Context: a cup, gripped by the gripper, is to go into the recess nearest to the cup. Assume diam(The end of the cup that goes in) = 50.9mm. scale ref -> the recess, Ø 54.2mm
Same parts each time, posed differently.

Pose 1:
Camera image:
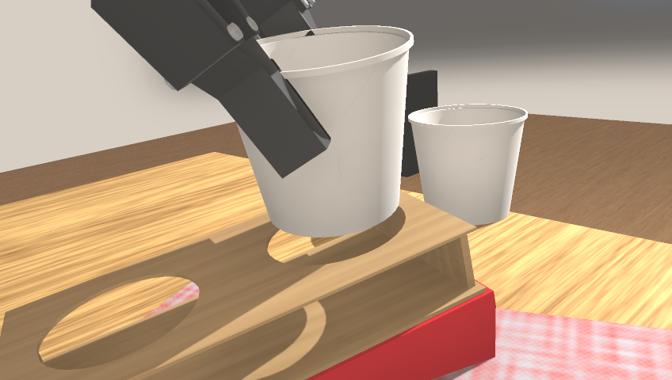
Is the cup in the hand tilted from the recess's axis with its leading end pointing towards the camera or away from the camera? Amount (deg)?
away, 4°
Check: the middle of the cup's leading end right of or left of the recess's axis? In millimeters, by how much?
right, 2 mm
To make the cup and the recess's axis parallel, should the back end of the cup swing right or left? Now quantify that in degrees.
left, 5°
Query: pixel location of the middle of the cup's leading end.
x=333, y=204
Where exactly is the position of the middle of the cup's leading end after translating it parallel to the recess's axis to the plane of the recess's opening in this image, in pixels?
x=337, y=219

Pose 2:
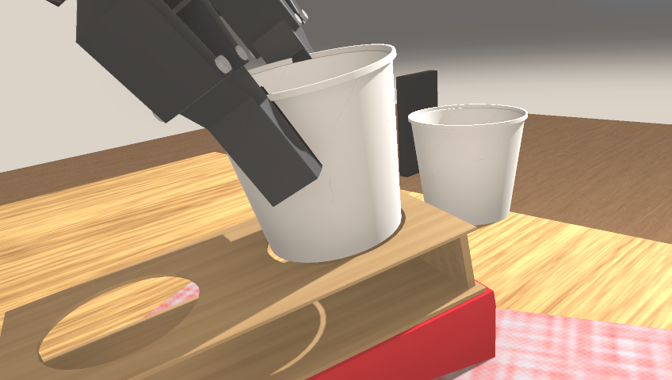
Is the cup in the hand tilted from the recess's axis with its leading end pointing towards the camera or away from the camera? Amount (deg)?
0°
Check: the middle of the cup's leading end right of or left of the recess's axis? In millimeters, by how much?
0 mm
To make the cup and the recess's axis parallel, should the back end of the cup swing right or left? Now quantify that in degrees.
0°
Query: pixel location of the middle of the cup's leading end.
x=335, y=228
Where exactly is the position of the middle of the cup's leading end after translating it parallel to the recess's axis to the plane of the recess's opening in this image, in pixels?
x=335, y=228

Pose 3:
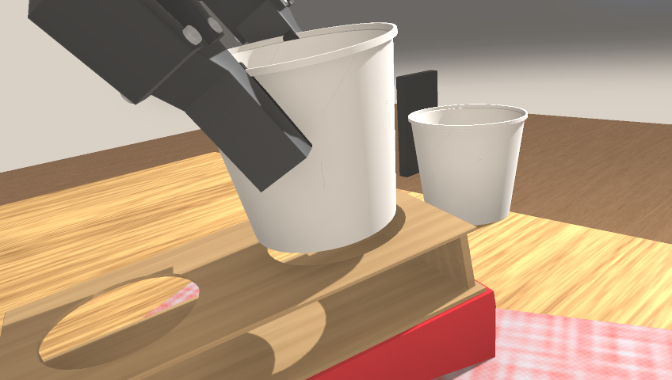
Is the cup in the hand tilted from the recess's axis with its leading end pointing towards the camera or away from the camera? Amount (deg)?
away, 1°
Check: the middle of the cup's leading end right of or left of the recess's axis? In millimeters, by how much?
left, 3 mm
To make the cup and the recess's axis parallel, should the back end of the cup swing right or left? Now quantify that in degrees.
left, 2°
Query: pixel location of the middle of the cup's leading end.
x=325, y=218
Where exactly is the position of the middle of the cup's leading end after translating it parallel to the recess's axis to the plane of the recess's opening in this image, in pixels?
x=331, y=242

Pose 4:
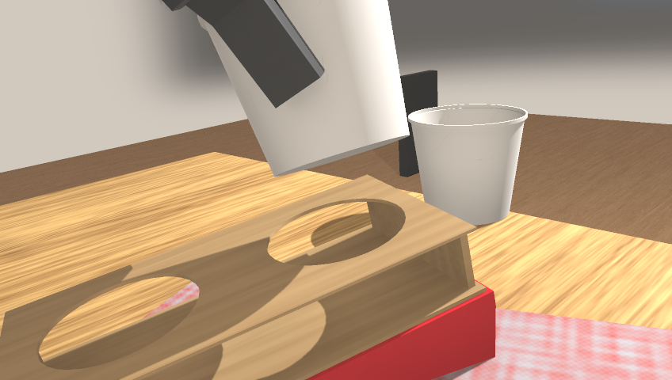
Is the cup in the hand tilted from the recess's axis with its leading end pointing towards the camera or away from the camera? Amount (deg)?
towards, 20°
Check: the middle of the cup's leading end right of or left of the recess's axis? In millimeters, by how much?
right, 9 mm
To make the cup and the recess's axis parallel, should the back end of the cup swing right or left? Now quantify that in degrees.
right, 3°
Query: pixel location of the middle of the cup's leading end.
x=341, y=156
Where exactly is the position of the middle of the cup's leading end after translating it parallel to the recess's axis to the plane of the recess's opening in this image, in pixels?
x=357, y=225

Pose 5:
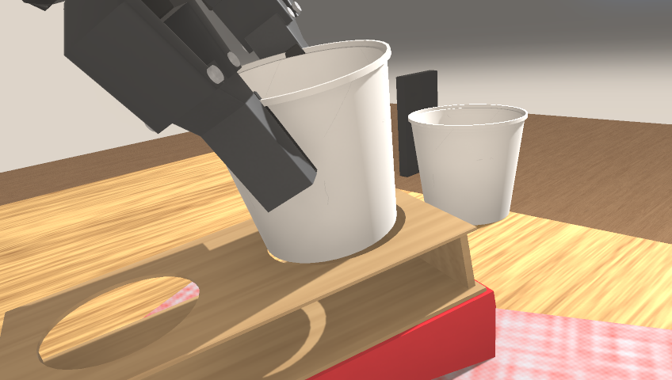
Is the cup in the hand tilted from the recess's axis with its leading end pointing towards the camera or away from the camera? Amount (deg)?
away, 3°
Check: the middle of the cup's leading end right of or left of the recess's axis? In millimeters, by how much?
left, 1 mm
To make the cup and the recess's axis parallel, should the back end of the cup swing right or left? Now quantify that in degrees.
right, 1°
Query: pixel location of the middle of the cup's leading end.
x=330, y=225
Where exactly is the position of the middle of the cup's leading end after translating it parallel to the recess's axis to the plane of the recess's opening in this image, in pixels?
x=331, y=229

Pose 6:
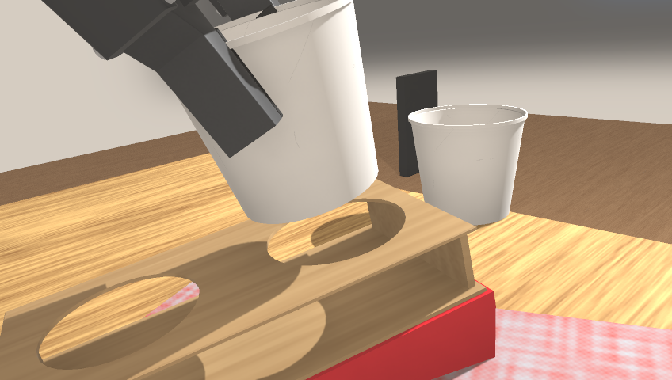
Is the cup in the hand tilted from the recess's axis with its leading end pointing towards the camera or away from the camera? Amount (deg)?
away, 2°
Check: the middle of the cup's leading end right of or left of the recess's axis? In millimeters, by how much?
left, 5 mm
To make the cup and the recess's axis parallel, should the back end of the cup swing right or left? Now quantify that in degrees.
right, 4°
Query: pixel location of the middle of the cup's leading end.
x=310, y=187
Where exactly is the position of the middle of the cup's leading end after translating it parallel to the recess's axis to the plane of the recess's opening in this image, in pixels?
x=323, y=234

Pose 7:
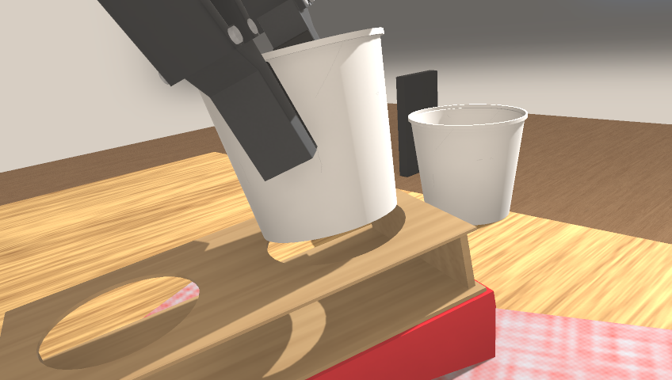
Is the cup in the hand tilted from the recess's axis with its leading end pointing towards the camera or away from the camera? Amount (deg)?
towards, 10°
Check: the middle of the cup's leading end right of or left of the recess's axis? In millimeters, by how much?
left, 1 mm
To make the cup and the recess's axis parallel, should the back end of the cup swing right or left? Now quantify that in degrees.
right, 1°
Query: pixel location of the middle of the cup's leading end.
x=330, y=217
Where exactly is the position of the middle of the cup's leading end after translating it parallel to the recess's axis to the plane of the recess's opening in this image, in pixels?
x=333, y=232

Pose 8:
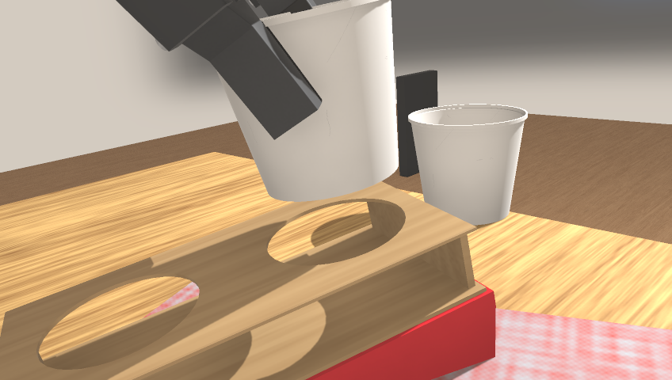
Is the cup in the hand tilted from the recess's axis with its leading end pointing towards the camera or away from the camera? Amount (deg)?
towards, 3°
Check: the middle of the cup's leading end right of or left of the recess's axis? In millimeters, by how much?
right, 4 mm
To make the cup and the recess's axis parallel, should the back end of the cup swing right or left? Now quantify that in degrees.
left, 1°
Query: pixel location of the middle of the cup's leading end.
x=332, y=175
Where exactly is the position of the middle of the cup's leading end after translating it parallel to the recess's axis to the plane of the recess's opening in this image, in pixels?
x=343, y=218
